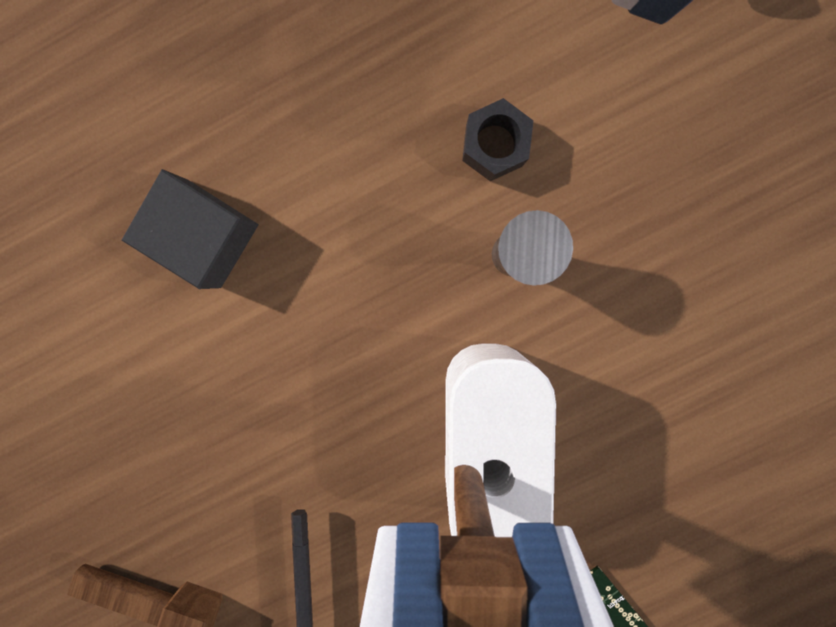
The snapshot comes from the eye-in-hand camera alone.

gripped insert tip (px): (464, 482)
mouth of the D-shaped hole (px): (494, 478)
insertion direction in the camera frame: [0.02, -0.08, 1.00]
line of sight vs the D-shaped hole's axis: 25.5°
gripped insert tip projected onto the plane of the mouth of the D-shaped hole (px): (462, 473)
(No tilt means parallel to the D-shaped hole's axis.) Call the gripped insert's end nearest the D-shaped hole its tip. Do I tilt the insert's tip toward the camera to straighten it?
No.
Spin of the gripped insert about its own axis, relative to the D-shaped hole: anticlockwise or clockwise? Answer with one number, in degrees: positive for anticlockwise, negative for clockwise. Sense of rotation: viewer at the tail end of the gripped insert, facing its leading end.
0.0
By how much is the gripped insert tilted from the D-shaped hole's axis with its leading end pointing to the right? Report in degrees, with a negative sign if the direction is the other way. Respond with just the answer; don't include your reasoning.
1.3
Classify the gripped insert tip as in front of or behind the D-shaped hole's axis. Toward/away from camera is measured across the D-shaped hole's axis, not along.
in front
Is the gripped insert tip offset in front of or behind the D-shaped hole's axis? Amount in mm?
in front, 3.5 mm
